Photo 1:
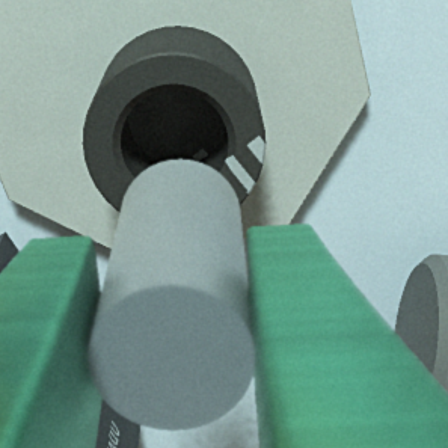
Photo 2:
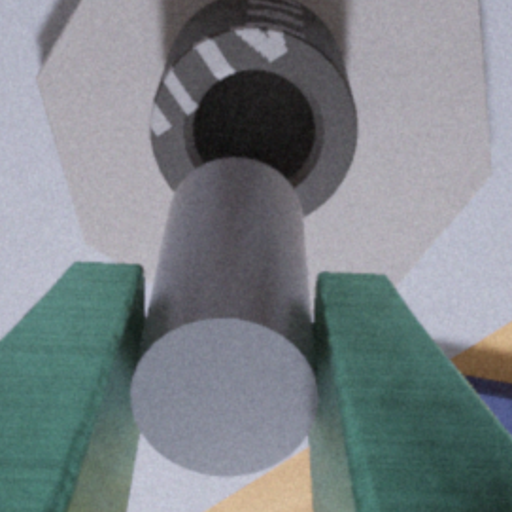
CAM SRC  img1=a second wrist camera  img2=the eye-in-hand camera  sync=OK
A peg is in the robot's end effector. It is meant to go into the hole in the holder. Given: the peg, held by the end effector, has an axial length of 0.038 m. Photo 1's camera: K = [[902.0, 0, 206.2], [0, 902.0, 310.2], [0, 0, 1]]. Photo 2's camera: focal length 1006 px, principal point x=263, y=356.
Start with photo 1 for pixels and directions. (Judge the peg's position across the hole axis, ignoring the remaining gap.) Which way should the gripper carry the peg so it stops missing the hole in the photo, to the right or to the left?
It should carry it to the left.
